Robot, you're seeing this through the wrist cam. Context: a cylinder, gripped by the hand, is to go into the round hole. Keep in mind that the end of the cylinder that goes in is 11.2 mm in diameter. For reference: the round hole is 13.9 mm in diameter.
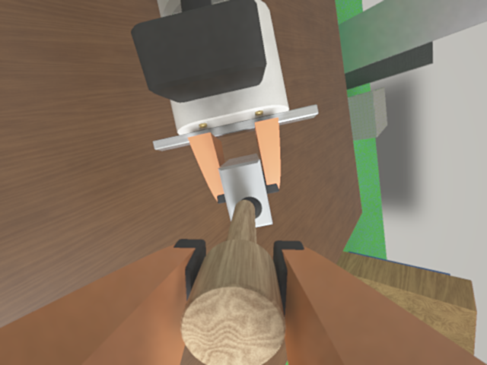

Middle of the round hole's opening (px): [249, 208]
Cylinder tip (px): [244, 209]
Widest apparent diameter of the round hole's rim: 25 px
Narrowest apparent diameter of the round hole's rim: 23 px
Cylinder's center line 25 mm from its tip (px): [242, 229]
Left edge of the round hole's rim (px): [237, 207]
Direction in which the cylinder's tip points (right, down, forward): [0.01, -0.20, 0.98]
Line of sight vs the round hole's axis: 19°
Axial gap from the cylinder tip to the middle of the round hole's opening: 2.3 mm
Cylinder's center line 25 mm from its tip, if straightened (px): [242, 229]
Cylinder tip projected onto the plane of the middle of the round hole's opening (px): [244, 208]
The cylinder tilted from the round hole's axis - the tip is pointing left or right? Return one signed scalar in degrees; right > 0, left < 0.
0
